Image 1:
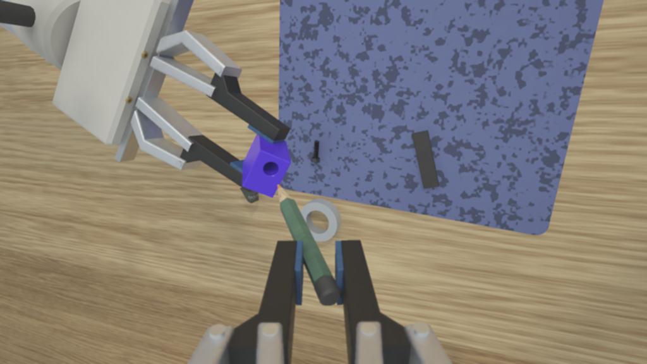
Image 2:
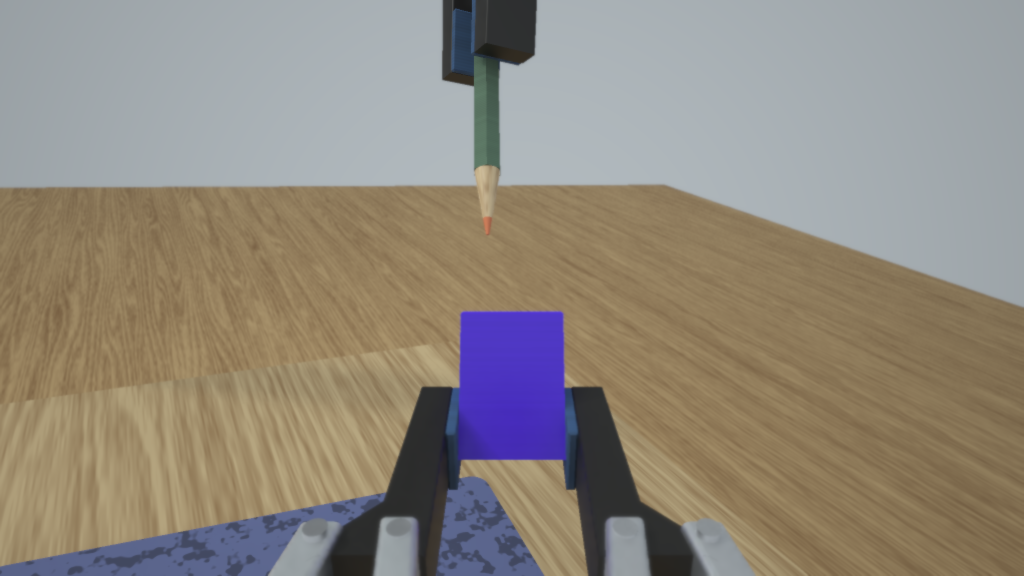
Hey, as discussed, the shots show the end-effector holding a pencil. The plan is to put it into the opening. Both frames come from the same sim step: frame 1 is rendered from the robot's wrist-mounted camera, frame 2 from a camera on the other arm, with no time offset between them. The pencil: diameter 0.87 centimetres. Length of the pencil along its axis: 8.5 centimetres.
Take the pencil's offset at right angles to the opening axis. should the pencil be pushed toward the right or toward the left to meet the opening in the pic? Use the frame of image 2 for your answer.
toward the right

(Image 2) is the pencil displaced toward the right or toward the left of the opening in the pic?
toward the left

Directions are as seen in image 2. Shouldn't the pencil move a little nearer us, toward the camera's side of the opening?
Yes

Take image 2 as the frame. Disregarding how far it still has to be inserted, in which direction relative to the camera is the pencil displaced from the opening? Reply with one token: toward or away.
away

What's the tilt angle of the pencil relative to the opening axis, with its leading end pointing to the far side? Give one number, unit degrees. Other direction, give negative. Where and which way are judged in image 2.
-10

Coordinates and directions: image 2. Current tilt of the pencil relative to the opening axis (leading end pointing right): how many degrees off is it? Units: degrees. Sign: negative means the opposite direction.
1

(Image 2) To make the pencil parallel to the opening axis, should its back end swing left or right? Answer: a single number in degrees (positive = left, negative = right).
-1
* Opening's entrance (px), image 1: (270, 169)
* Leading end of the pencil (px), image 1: (278, 185)
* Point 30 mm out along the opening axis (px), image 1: (273, 192)
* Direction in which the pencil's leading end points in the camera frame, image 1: [-0.32, -0.48, 0.82]
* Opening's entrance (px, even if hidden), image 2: (495, 317)
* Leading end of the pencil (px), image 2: (487, 234)
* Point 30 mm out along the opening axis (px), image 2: (495, 210)
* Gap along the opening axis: 24 mm
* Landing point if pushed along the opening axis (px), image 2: (487, 318)
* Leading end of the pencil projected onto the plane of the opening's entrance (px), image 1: (275, 167)
